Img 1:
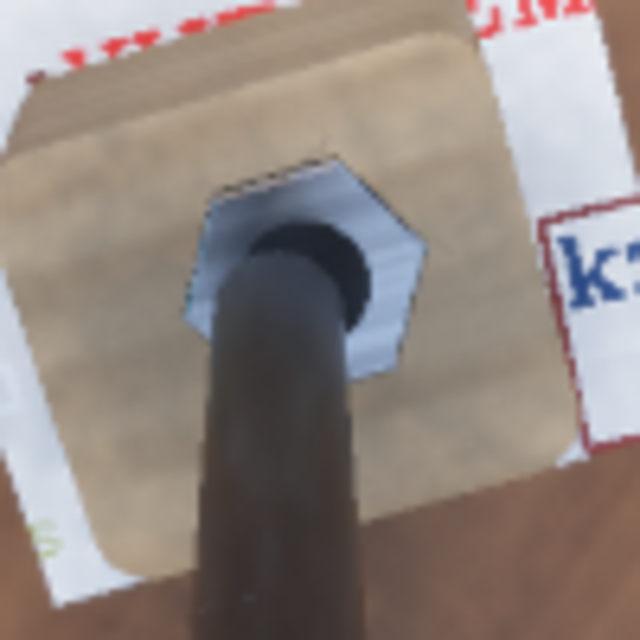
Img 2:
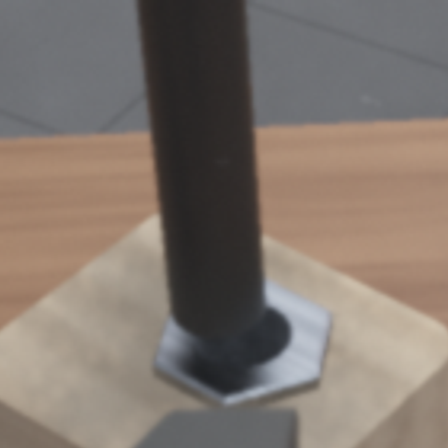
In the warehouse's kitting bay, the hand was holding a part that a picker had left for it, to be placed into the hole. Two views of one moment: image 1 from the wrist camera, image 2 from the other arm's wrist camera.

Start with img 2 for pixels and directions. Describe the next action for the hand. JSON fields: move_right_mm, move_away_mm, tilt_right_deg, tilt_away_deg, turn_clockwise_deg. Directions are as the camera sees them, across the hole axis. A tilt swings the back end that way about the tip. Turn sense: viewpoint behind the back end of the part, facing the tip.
{"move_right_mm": 2.1, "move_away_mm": -1.0, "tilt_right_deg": 0, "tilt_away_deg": 0, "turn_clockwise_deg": 0}
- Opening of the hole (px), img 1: [305, 286]
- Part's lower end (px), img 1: [278, 315]
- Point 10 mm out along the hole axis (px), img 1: [306, 323]
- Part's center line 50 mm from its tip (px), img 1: [277, 556]
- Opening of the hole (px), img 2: [243, 334]
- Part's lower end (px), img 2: [218, 306]
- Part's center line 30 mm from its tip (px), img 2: [194, 43]
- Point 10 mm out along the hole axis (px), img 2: [236, 254]
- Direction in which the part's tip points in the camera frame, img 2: [-0.02, 0.76, 0.65]
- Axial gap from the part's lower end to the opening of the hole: 3.0 mm
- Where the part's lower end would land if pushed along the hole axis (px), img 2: [220, 329]
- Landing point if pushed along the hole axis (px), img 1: [278, 304]
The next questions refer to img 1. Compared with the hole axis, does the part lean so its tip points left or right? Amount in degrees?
0°
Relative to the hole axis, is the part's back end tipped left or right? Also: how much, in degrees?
0°
